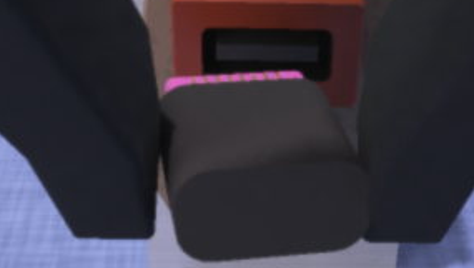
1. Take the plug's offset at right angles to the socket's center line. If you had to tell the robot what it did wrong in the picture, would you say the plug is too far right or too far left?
I'd say it's too far left.
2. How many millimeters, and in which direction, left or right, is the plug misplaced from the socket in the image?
4.3 mm, left
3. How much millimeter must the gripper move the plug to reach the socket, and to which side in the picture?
4.3 mm to the right
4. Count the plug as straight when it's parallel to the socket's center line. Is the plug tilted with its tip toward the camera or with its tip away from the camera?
It's tilted 5° with its tip away from the camera.
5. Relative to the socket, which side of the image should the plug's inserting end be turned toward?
Right
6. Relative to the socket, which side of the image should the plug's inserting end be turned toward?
Right
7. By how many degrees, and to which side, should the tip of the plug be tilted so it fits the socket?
10° to the right
